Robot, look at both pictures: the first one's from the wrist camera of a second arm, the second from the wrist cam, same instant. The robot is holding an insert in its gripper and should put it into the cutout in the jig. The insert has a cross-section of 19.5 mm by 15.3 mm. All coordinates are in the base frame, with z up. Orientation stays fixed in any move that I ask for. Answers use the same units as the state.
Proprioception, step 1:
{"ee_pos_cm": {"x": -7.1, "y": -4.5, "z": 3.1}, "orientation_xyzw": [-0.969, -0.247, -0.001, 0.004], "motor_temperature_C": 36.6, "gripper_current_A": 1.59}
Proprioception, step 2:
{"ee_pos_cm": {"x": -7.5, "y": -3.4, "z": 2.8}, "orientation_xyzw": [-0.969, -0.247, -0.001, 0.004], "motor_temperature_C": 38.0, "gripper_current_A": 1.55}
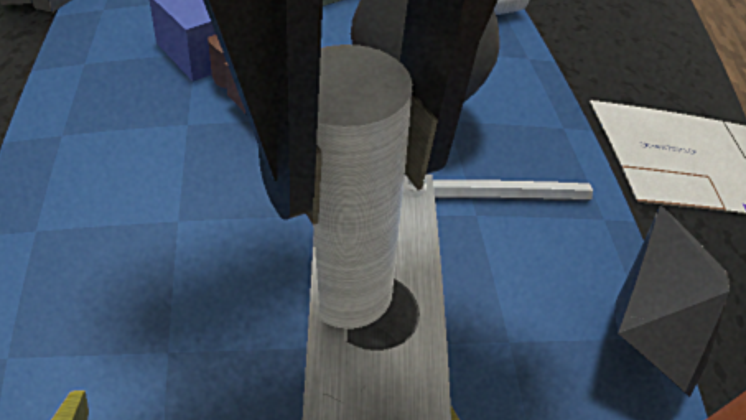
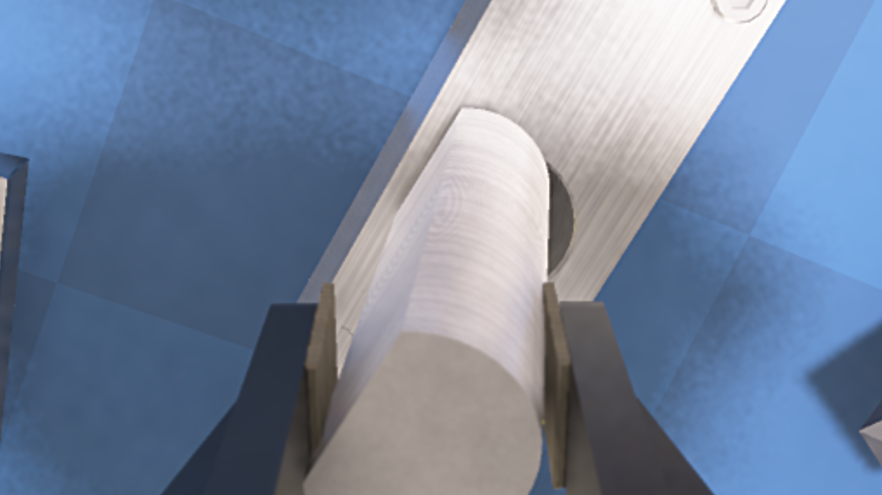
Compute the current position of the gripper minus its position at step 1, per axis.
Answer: {"x": -0.4, "y": 1.1, "z": -0.3}

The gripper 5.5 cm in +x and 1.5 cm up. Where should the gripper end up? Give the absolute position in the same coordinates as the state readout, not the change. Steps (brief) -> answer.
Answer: Now at {"x": -7.5, "y": -3.4, "z": 2.8}
Move by {"x": 5.5, "y": 0.0, "z": 1.5}
x: -7.5 + 5.5 = -2.0
y: -3.4 + 0.0 = -3.4
z: 2.8 + 1.5 = 4.3
=> {"x": -2.0, "y": -3.4, "z": 4.3}
